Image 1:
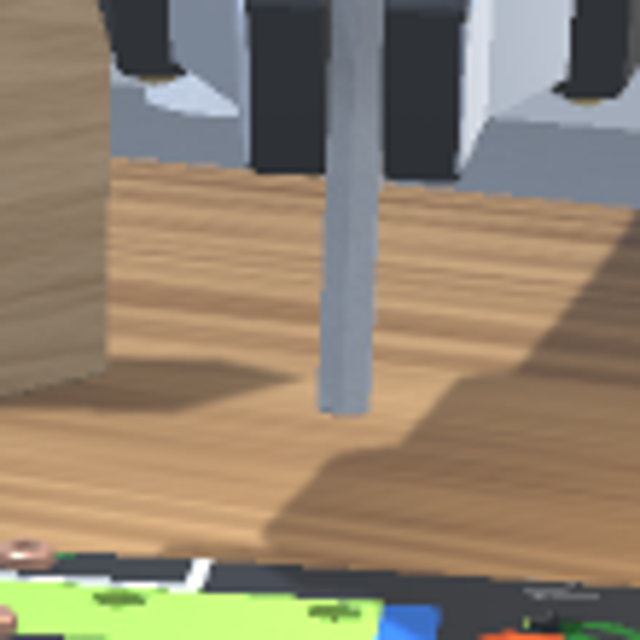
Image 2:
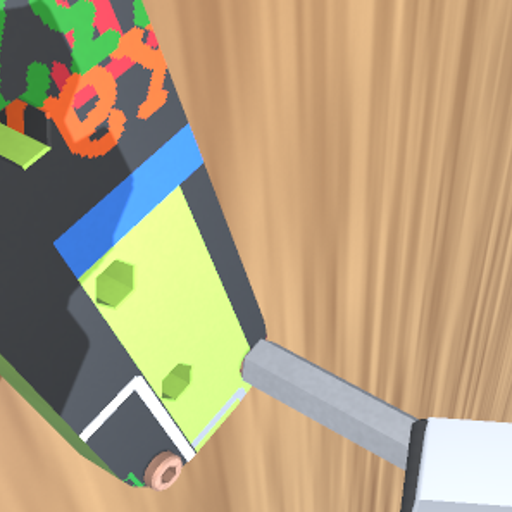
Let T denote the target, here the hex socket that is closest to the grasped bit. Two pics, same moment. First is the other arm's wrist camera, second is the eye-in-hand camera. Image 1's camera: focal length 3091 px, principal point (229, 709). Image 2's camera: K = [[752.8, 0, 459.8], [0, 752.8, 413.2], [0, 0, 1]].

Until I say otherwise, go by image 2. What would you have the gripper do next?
It's lined up and straight, so guide it straight in.
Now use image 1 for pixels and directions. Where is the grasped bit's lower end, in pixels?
(343, 410)
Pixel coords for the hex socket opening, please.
(334, 611)
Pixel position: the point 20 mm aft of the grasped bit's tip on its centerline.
(351, 221)
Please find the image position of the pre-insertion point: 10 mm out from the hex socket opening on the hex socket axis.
(338, 521)
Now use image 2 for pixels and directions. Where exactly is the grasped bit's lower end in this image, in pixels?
(256, 359)
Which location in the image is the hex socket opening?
(116, 284)
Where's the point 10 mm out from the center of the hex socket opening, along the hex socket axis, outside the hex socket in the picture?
(177, 317)
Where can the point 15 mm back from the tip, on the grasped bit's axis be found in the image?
(360, 416)
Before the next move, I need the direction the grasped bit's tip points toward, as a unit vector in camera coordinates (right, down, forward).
[-0.86, -0.45, 0.25]
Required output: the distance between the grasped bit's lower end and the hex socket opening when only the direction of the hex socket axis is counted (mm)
22
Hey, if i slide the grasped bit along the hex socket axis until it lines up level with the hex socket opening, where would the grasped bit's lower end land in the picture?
(117, 284)
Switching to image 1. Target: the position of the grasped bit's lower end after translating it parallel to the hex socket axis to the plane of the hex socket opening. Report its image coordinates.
(334, 611)
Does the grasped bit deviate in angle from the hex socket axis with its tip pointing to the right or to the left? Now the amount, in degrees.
0°
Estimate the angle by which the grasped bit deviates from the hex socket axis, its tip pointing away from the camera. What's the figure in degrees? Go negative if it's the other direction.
0
